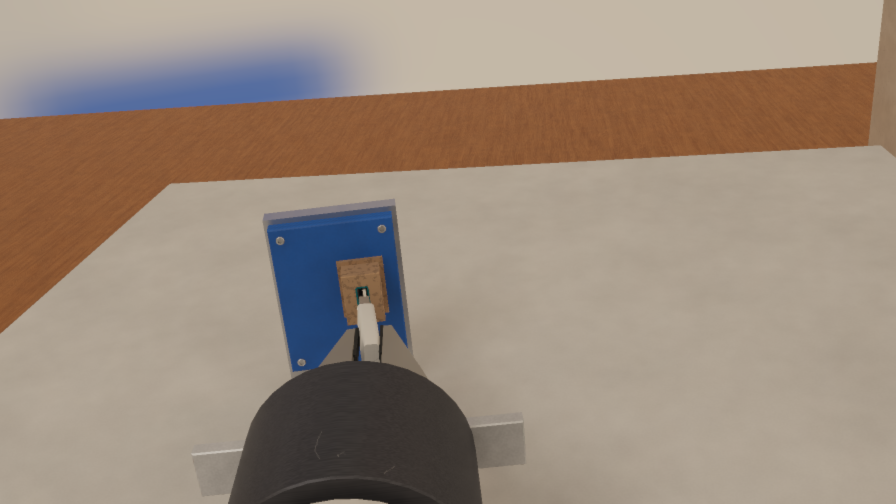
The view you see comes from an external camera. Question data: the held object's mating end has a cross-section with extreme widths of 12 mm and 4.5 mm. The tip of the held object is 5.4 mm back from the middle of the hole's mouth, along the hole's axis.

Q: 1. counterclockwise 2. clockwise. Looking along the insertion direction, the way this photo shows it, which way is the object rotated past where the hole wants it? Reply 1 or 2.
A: 2
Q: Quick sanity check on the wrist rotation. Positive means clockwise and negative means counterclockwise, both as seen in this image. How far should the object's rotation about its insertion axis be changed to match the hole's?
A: -6°
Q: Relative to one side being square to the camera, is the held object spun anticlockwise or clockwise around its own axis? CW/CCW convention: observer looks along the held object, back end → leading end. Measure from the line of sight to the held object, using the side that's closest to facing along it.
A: clockwise
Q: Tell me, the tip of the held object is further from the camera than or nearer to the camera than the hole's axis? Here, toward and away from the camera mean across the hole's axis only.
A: further
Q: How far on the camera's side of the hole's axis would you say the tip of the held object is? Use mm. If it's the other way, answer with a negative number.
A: -2
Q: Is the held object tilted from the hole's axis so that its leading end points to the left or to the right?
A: left
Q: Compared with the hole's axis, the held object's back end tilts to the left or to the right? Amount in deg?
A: right, 3 degrees
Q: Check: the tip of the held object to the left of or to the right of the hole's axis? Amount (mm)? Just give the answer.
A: 0 mm
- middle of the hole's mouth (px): [363, 299]
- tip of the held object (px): [364, 307]
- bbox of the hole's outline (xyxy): [356, 287, 369, 311]
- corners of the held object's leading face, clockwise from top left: [359, 296], [368, 295], [369, 318], [359, 319]
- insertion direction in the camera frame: [-0.10, -0.39, 0.92]
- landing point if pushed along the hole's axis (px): [364, 302]
